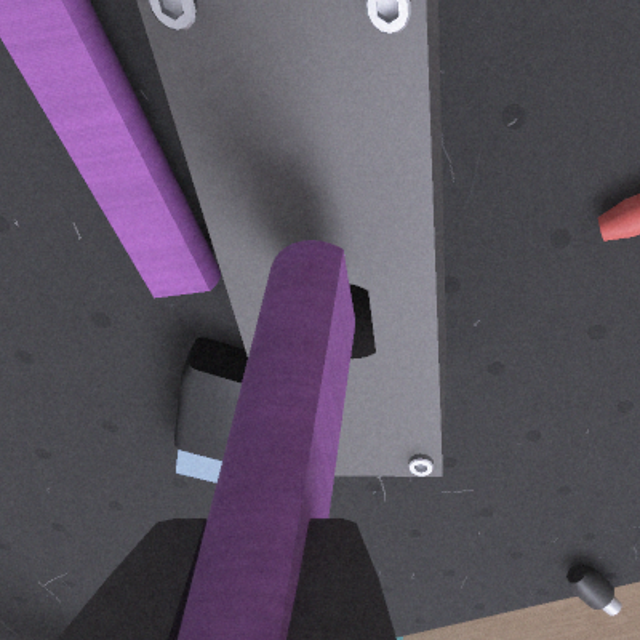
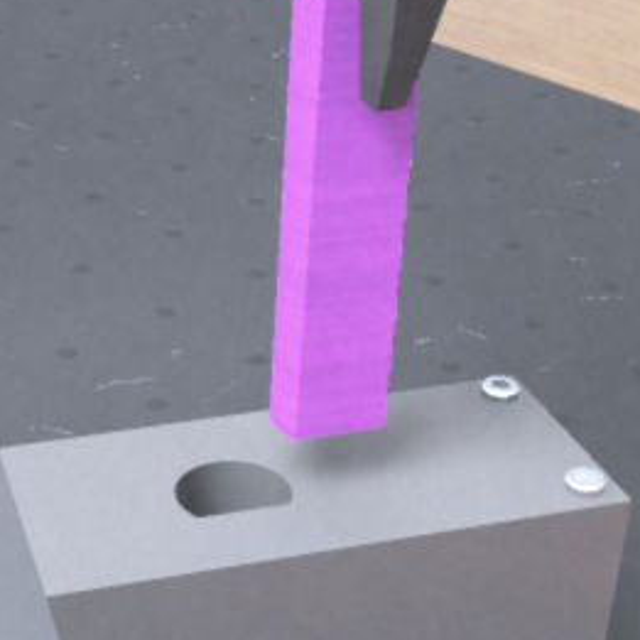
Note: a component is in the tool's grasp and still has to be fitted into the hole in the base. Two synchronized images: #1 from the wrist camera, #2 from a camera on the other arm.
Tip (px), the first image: x=321, y=287
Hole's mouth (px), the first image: x=346, y=322
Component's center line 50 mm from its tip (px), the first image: x=282, y=499
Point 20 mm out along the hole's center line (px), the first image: x=336, y=388
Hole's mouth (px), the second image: x=233, y=492
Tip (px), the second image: x=327, y=416
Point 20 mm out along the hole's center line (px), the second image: x=238, y=384
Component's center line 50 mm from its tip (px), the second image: x=350, y=122
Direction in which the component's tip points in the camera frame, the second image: [-0.01, 0.85, 0.53]
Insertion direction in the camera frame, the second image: [-0.01, 0.85, 0.53]
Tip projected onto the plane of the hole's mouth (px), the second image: x=323, y=473
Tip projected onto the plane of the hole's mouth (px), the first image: x=327, y=252
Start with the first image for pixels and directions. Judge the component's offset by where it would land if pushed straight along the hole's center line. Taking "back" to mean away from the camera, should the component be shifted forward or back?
back
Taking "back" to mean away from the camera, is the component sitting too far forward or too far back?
too far forward
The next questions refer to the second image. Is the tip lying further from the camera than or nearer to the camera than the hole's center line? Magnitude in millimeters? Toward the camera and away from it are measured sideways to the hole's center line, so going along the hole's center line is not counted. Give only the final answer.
Further, 7.3 mm
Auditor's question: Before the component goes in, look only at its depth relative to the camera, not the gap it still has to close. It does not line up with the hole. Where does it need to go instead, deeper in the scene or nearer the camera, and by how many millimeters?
Nearer the camera, 7.3 mm
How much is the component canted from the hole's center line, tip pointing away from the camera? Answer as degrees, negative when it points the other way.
0
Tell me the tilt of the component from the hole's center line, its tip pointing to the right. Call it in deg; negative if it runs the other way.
0
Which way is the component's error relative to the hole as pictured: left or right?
Right
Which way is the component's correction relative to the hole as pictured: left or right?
Left
